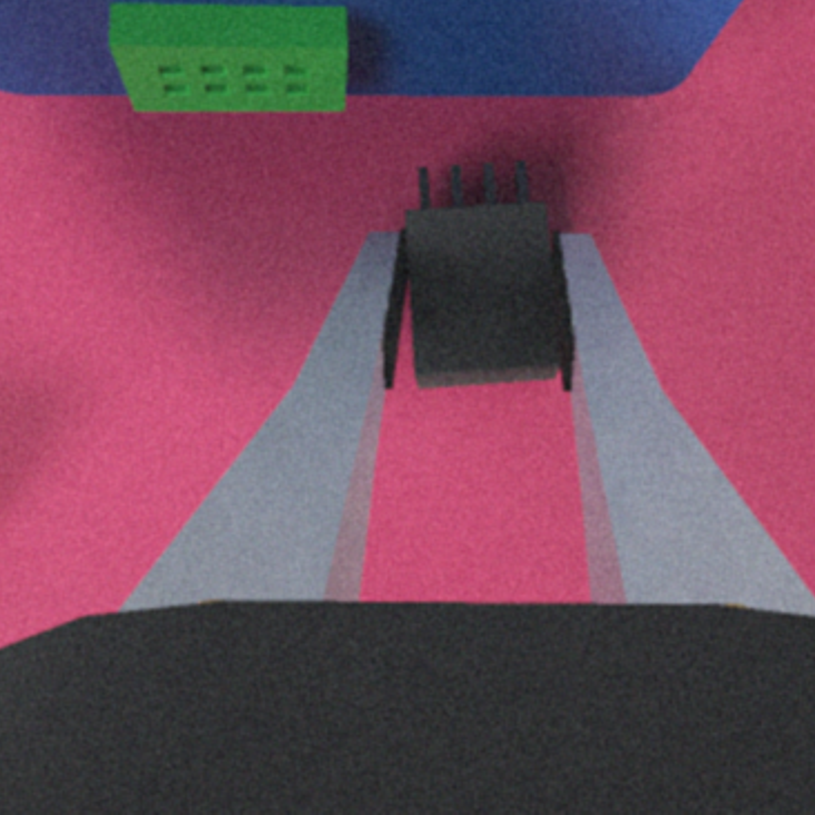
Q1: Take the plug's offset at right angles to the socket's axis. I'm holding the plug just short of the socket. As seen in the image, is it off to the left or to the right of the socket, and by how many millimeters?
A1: To the right, 32 mm
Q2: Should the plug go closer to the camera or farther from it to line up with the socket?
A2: Closer
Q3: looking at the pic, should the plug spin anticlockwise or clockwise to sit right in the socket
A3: clockwise
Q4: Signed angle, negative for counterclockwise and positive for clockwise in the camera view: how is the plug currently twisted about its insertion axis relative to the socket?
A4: -8°
